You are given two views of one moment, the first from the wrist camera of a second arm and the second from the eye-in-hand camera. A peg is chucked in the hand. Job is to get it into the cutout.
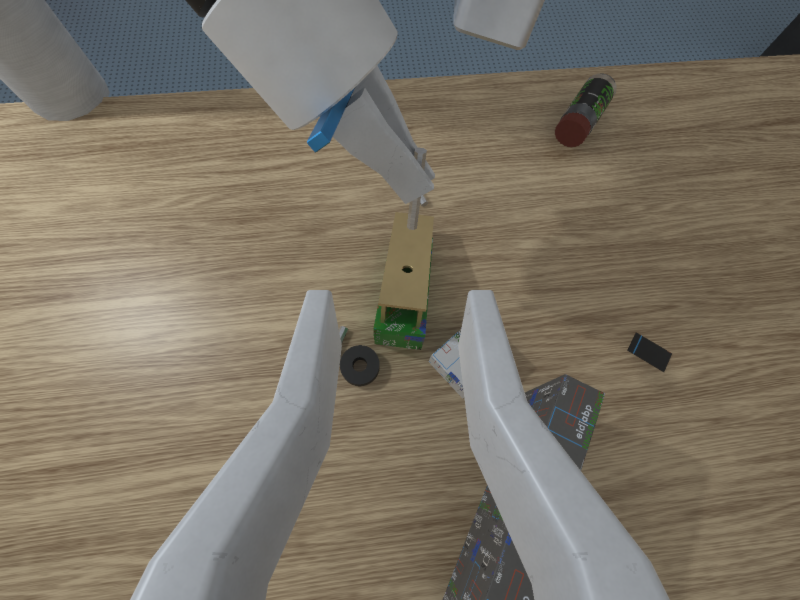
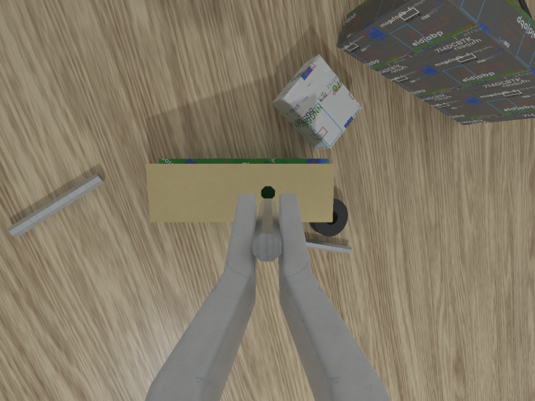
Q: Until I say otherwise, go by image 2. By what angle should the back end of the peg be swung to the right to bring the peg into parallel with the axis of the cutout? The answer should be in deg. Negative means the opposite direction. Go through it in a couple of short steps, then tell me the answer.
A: Leading end at (268, 206)
50 mm back along its center line: (267, 241)
If it were straight, that would be at (268, 241)
The difference has a component of 1.4 px to the left
At about 3.9 px/mm, that's 1.4 / 3.9 = 0.4 mm
Its back end leans asin(0.4 / 50) = 0° that way
So: 0

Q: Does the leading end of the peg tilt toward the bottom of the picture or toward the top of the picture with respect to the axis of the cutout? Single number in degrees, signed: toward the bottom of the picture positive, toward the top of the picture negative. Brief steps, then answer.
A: Leading end at (268, 206)
50 mm back along its center line: (267, 241)
If it were straight, that would be at (268, 241)
The difference has a component of 0.1 px toward the top of the picture
At about 3.75 px/mm, that's 0.1 / 3.75 = 0.0 mm
Its back end leans asin(0.0 / 50) = 0° that way
So: 0

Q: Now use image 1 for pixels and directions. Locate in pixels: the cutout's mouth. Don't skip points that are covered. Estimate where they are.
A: (407, 268)

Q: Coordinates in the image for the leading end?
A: (412, 226)

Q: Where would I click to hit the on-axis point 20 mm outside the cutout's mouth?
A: (409, 249)

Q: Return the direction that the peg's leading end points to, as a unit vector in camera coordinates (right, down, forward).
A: [-0.07, 0.66, 0.75]

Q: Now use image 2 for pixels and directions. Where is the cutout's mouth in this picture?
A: (267, 193)

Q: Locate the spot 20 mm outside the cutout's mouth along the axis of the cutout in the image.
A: (268, 198)

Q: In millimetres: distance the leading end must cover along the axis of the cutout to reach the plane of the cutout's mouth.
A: 40.4 mm

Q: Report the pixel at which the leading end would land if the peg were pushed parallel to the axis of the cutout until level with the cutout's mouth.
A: (267, 193)

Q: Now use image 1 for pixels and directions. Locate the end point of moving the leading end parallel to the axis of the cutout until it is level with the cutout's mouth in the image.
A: (407, 268)
